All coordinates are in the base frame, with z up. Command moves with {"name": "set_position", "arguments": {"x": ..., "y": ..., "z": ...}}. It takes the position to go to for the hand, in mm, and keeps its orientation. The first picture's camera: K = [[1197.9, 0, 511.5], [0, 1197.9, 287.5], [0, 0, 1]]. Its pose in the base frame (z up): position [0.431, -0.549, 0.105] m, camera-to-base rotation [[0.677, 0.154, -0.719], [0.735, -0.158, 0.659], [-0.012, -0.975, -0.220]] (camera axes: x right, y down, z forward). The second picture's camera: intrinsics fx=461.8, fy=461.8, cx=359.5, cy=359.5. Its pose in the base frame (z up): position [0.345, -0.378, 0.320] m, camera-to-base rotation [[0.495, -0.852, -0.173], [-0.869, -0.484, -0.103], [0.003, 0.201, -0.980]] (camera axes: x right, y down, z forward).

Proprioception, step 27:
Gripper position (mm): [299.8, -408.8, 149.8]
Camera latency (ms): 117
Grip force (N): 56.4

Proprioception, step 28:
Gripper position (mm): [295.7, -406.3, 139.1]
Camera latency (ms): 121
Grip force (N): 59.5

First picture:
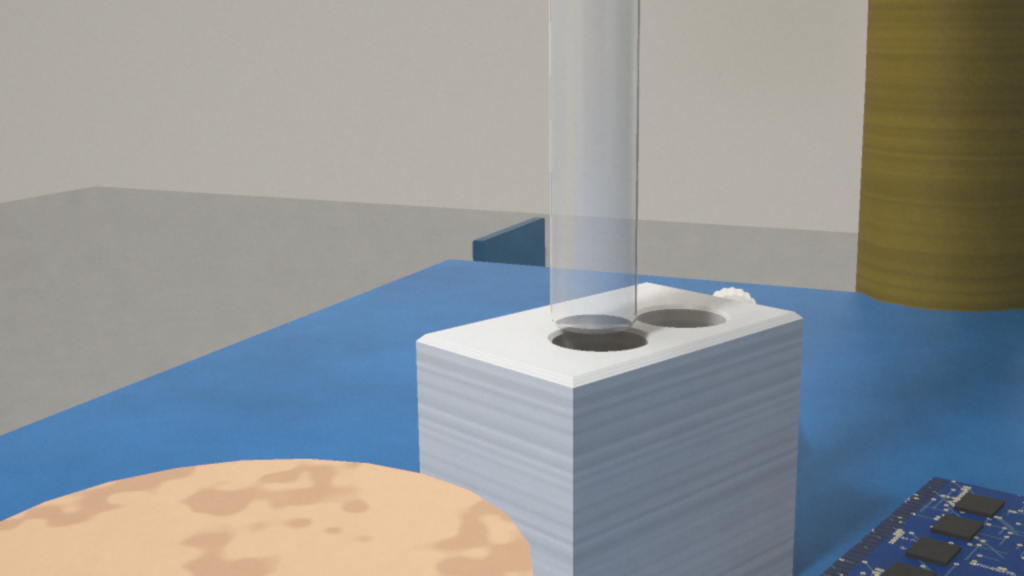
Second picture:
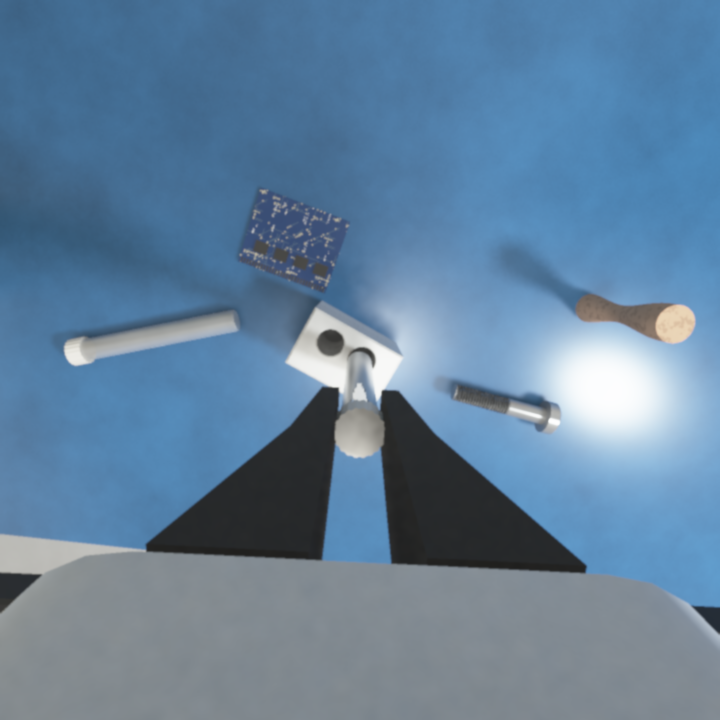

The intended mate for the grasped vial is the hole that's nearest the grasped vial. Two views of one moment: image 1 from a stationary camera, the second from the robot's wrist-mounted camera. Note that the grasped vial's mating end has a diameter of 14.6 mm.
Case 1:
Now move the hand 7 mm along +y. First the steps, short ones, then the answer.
Now at [295.7, -406.3, 139.1]
Move by [0.0, 7.0, 0.0]
x: 295.7 + 0.0 = 295.7
y: -406.3 + 7.0 = -399.3
z: 139.1 + 0.0 = 139.1
Final answer: {"name": "set_position", "arguments": {"x": 295.7, "y": -399.3, "z": 139.1}}
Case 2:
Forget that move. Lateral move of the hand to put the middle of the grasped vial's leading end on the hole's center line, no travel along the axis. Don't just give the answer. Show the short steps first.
Now at [295.7, -406.3, 139.1]
Move by [2.1, -0.7, 0.0]
x: 295.7 + 2.1 = 297.8
y: -406.3 - 0.7 = -407.0
z: 139.1 + 0.0 = 139.1
Final answer: {"name": "set_position", "arguments": {"x": 297.8, "y": -407.0, "z": 139.1}}
